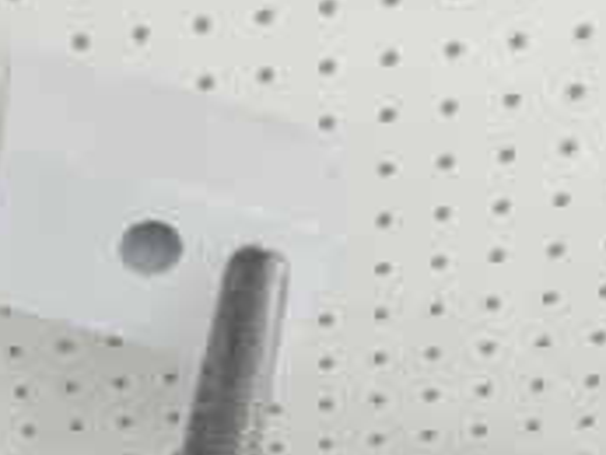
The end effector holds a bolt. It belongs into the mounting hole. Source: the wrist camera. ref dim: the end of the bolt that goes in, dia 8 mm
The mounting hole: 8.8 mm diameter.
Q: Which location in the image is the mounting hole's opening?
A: (150, 248)

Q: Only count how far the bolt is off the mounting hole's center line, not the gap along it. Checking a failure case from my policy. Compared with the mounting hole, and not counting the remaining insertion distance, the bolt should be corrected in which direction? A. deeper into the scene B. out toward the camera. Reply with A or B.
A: A

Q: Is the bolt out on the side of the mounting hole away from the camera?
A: No

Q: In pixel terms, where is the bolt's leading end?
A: (257, 269)

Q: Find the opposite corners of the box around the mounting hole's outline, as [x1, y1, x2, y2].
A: [119, 220, 182, 275]

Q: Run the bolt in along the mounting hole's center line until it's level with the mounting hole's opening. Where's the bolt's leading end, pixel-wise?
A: (243, 201)

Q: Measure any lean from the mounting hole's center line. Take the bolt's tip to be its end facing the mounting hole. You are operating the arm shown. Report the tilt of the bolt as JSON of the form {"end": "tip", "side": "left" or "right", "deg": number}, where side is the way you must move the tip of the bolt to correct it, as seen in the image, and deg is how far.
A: {"end": "tip", "side": "left", "deg": 11}

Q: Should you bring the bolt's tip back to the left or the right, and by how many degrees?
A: The left, 11°

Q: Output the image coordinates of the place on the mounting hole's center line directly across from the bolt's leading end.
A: (155, 318)

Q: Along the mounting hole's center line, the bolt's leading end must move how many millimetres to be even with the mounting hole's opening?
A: 18.4 mm

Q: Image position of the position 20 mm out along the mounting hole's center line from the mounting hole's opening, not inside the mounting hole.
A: (156, 325)

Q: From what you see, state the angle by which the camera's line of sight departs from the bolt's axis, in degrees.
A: 30
